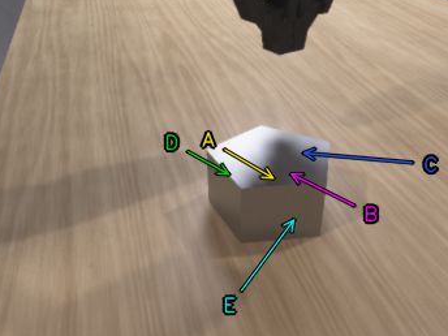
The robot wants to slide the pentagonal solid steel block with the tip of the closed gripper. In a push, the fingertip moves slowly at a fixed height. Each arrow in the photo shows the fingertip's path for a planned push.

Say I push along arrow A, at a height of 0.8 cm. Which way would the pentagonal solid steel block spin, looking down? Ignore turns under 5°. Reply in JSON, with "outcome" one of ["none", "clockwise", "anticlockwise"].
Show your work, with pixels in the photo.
The push goes from (224, 149) to (272, 178).
In the photo, it goes mostly right.
The center of mass is at (271, 182). Projected to the push's height, it's at (270, 195).
The push's line passes above the center of mass.
Pushing right, above the center of mass, turns it clockwise.
Answer: {"outcome": "clockwise"}
